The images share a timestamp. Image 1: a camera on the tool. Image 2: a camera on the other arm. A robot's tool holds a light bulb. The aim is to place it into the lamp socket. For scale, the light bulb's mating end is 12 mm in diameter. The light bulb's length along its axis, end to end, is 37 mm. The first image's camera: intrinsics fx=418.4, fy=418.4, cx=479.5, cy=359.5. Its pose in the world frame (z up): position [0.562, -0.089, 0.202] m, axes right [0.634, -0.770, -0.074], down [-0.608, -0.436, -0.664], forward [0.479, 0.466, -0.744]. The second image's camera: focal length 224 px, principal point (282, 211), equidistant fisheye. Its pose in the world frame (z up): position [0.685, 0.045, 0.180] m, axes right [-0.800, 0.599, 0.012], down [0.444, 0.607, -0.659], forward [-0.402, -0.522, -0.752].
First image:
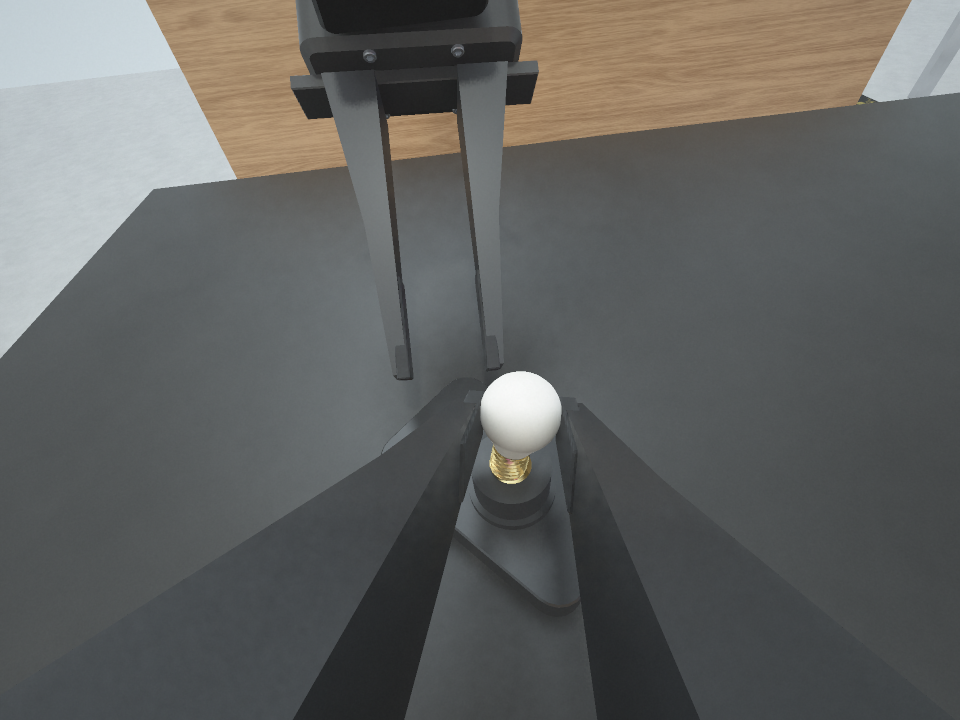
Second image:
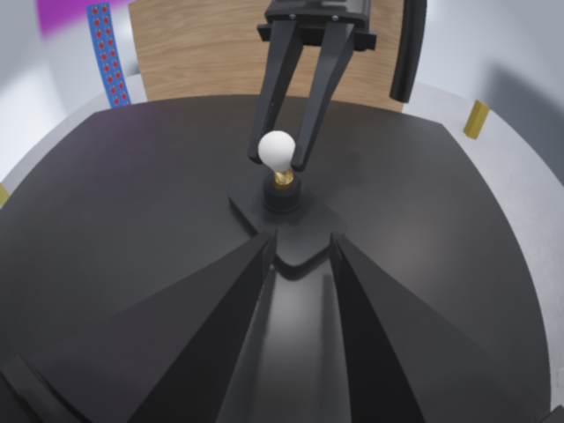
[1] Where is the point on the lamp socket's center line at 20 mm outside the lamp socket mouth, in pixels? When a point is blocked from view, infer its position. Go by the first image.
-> (509, 431)
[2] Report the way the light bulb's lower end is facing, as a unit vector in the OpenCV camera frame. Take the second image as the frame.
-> [0.18, 0.59, 0.79]
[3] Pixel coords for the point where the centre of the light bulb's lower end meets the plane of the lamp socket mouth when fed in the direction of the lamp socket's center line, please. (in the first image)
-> (507, 469)
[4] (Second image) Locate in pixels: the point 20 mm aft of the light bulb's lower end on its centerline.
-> (278, 156)
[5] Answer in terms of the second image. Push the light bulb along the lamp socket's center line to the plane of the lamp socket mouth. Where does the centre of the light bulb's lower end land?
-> (284, 181)
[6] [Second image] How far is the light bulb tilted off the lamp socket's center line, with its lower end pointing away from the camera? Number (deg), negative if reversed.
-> 5
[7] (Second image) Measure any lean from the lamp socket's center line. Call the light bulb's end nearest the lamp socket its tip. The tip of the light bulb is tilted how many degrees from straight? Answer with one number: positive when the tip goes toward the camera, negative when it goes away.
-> -5°
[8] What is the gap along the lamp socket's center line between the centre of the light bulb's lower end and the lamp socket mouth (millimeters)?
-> 2.5 mm
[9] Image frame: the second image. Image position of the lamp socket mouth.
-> (282, 182)
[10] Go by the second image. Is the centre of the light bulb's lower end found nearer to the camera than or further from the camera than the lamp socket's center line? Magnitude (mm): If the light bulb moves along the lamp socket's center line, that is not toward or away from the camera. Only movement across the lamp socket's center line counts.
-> Further, 1.5 mm
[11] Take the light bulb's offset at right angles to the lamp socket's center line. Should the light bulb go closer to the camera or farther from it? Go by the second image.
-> Closer
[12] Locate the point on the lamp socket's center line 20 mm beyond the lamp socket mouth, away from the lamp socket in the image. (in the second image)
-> (282, 159)
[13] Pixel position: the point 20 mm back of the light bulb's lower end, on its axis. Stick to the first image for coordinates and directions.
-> (517, 425)
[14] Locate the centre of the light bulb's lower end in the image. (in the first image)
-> (507, 465)
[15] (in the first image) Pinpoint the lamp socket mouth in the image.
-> (511, 464)
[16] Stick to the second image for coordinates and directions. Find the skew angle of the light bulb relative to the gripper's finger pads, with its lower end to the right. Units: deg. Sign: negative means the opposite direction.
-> 7
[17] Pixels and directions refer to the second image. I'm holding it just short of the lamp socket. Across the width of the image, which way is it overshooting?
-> To the right.
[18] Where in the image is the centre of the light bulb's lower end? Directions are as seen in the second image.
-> (284, 178)
